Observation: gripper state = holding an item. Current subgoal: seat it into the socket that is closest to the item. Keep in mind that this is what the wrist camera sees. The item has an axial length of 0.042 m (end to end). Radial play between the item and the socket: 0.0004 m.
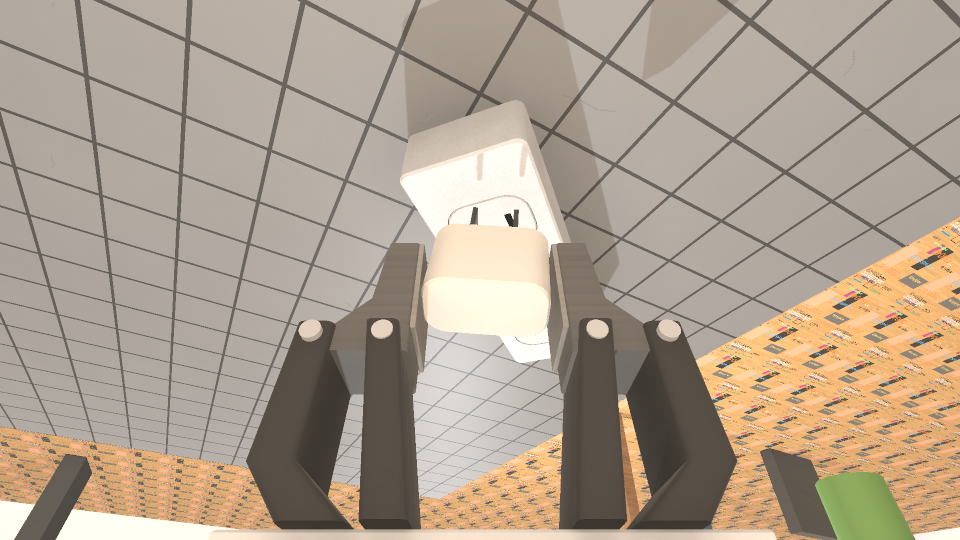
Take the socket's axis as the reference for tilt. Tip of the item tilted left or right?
Right

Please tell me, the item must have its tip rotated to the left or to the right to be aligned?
To the left.

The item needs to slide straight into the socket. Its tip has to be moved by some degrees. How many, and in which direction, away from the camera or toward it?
10 degrees, toward the camera.

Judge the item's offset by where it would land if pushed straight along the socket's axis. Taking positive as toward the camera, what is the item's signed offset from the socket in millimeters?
+10.5 mm

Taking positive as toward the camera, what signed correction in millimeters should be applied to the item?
-10.5 mm

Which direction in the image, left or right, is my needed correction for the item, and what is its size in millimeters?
Left, 1.0 mm

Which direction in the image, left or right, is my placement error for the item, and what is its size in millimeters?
Right, 1.0 mm

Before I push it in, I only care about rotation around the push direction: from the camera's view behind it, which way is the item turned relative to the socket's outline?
Clockwise
